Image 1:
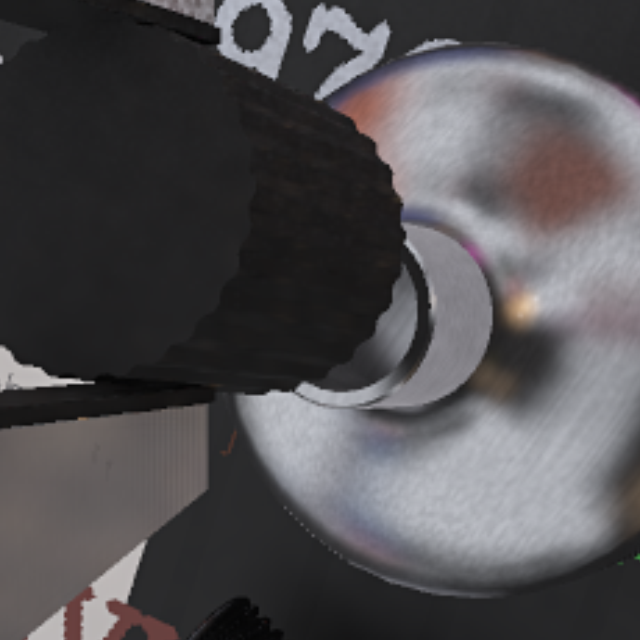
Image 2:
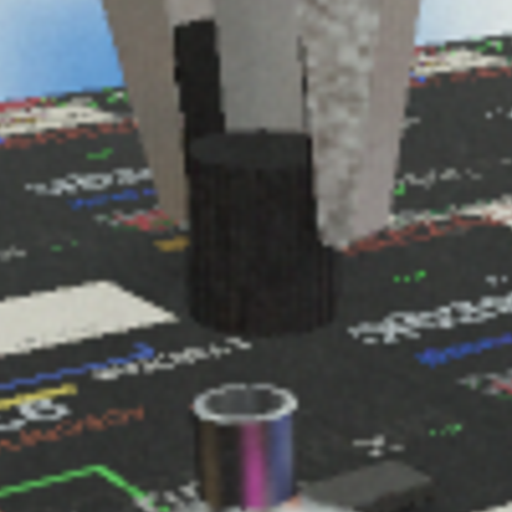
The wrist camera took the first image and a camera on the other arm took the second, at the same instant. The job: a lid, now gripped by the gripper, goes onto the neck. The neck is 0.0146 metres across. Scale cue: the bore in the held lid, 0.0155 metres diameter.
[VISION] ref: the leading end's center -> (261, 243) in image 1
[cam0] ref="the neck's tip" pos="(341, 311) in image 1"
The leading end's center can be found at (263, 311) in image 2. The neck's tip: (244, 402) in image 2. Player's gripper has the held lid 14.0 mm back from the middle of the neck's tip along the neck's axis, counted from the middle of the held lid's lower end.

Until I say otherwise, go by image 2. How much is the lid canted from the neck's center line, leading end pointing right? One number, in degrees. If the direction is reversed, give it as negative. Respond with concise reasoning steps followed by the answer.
Leading end at (263, 311)
20 mm back along its center line: (263, 168)
If it were straight, that would be at (258, 167)
The difference has a component of 5.5 px right
At about 7.58 px/mm, that's 5.5 / 7.58 = 0.7 mm
Its back end leans asin(0.7 / 20) = 2° that way, so its leading end points left
=> -2

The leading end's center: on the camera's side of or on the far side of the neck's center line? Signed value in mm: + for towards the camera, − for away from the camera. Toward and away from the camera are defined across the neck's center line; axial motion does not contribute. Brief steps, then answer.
Image 2: leading end at (263, 311), neck at (244, 402)
Image 1: leading end at (261, 243), neck at (341, 311)
Let g be the gap along the axis, d the offset away from image 2's camera, and s the offset to the right in image 2
s ≈ 3.2 mm
In image 2 it looks 12.2 mm out along the axis: 0.94 g + 0.34 d = 12.2
In image 1 it looks -4.2 mm across the axis (down is positive): 0.7 d - 0.72 s = -4.2
Solving: g = 14.0 mm, d = -2.7 mm
=> 2.7

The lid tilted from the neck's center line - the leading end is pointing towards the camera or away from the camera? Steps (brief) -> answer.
If it were straight, the lid would be seen about 73° from end-on
It's seen about 70° from end-on
Its back end leans 73 - 70 = 3° towards the camera, so its leading end points away from the camera
=> away

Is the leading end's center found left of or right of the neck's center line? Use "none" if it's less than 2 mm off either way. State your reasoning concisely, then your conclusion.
Leading end at (263, 311), neck at (244, 402)
Gap along the axis ≈ 14.0 mm
Pushed straight on, it lands at (267, 408)
Its miss has a component of 22.8 px right
Scale that way ≈ 7.22 px/mm
Offset = 22.8 / 7.22 = 3.2 mm
=> right
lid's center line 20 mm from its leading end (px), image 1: (114, 204)
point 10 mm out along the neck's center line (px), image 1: (285, 307)
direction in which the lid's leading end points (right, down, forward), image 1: [0.47, 0.07, 0.88]
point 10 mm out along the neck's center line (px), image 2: (241, 334)
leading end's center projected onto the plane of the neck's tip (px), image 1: (342, 254)

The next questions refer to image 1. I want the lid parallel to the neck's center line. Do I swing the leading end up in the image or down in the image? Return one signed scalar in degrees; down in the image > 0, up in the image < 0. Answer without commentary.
-3
